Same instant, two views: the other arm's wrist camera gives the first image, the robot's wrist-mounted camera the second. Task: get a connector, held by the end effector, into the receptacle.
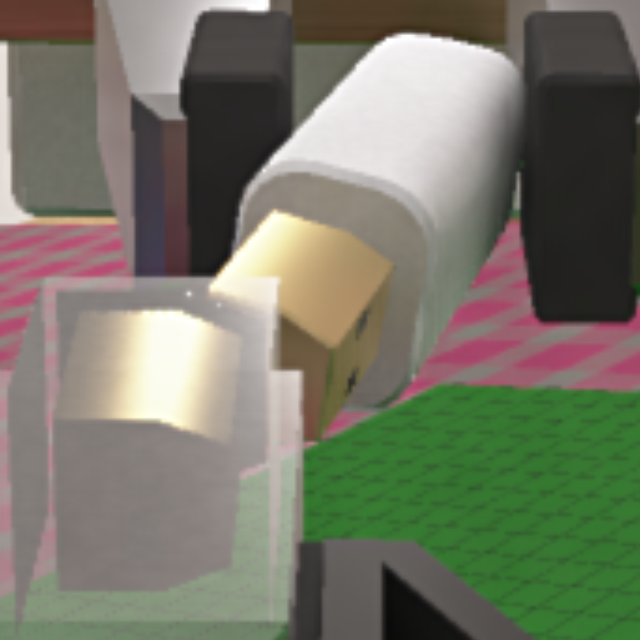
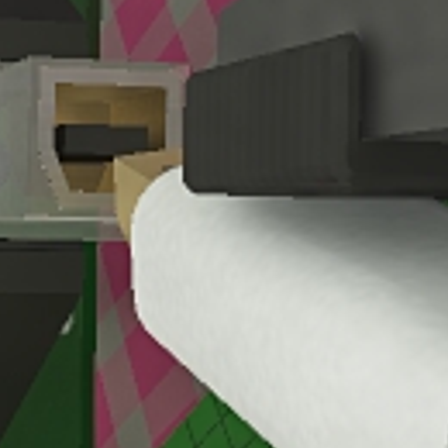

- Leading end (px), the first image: x=261, y=377
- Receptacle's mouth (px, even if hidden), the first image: x=162, y=392
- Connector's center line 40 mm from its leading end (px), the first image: x=443, y=133
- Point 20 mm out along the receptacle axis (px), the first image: x=189, y=242
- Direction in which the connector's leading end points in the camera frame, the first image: [-0.26, 0.27, -0.93]
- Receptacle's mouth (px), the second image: x=110, y=138
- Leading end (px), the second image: x=170, y=199
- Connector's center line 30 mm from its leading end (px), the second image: x=395, y=344
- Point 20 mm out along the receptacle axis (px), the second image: x=226, y=115
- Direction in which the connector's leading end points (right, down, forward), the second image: [-0.18, -0.26, 0.95]
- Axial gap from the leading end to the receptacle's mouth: 6.4 mm
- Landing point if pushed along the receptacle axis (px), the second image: x=136, y=202
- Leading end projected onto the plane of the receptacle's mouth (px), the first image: x=256, y=431
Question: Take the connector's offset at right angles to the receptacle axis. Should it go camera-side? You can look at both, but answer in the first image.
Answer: Yes.
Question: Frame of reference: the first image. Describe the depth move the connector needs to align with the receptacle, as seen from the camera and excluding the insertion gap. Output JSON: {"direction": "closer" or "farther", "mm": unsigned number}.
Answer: {"direction": "closer", "mm": 1.5}
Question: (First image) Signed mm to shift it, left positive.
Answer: 4.8 mm
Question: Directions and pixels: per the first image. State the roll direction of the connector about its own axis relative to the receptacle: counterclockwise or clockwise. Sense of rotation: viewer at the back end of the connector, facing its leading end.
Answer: Counterclockwise
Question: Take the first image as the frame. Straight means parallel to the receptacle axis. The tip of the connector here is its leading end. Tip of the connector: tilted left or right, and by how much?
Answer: Left by 15.2°
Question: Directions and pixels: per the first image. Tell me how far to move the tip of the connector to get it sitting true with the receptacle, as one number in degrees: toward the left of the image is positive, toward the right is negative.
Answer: -15.2°
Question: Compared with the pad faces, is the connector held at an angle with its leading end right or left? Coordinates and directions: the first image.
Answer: Left
